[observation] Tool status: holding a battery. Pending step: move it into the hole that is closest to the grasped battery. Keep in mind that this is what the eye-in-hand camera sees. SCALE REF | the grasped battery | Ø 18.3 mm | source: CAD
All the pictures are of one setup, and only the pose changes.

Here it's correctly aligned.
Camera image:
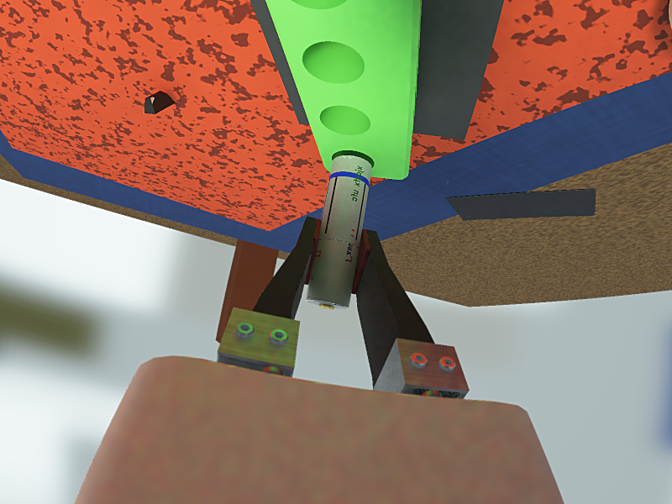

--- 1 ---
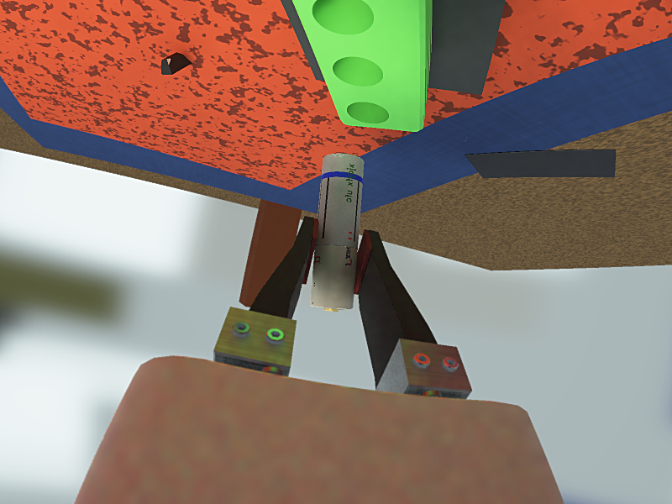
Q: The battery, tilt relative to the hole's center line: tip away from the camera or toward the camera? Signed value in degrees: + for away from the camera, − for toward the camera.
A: -1.7

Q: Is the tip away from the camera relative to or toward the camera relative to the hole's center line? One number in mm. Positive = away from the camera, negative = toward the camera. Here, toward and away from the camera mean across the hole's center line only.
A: 1.5
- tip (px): (343,159)

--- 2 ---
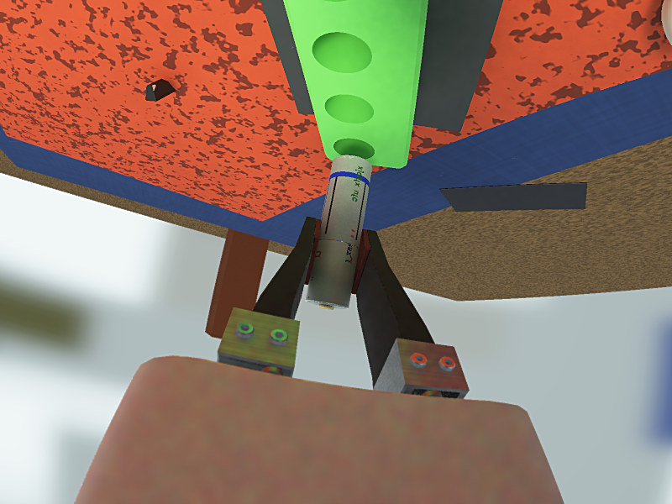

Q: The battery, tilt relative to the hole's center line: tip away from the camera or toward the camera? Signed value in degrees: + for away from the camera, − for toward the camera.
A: 0.0

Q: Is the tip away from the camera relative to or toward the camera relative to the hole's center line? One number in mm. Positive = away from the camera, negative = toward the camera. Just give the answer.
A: -2.8
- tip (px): (352,164)

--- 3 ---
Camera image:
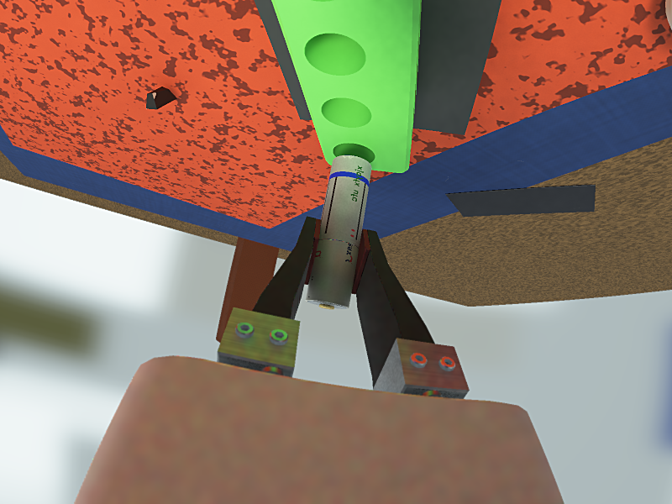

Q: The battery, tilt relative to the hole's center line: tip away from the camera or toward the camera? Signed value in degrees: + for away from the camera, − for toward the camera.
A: -0.1

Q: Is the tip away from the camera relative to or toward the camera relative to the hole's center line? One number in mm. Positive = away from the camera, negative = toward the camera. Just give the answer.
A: 0.0
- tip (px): (352,164)

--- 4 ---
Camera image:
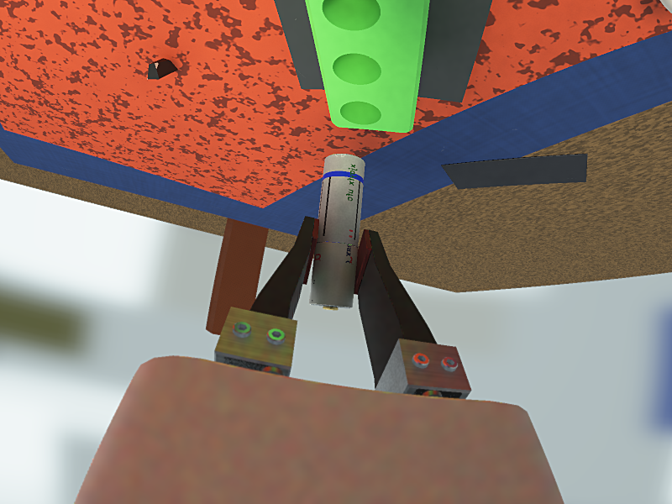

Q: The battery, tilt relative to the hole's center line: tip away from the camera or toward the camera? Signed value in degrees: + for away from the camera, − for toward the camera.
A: -2.5

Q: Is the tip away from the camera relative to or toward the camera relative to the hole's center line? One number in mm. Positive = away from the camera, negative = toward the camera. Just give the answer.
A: 1.2
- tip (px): (344,161)

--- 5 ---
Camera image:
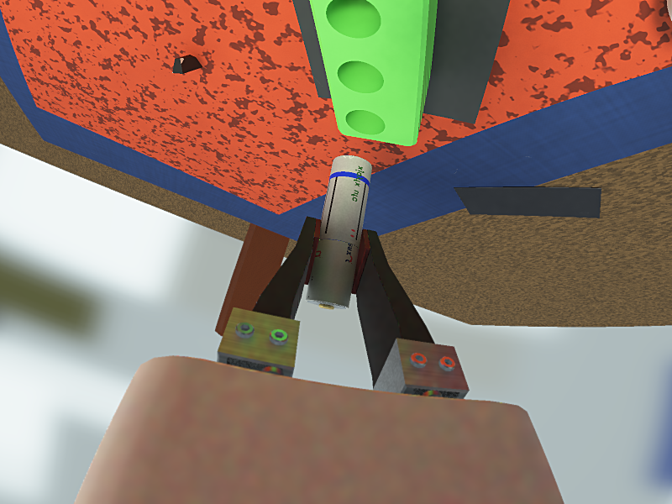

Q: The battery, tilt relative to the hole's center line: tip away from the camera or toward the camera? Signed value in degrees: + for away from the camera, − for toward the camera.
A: -0.7

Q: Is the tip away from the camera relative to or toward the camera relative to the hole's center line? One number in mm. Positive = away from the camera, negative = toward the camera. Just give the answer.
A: 0.1
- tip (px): (352,164)

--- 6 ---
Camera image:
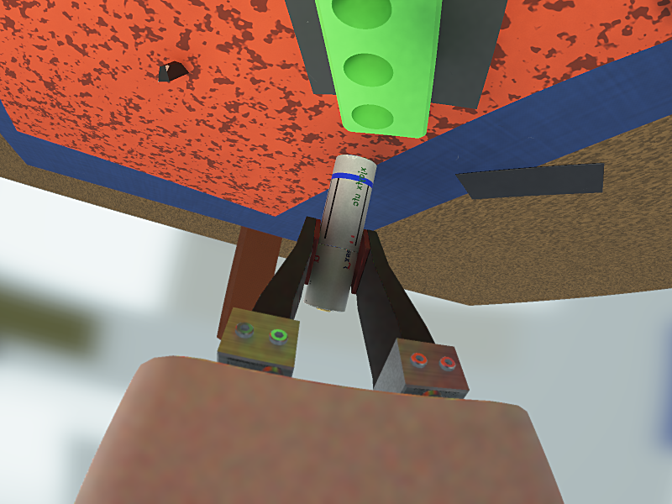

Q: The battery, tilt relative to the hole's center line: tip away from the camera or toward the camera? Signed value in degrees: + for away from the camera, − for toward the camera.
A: -10.7

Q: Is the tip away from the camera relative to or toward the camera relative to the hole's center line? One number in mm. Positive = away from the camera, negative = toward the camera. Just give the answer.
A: 1.2
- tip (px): (356,161)
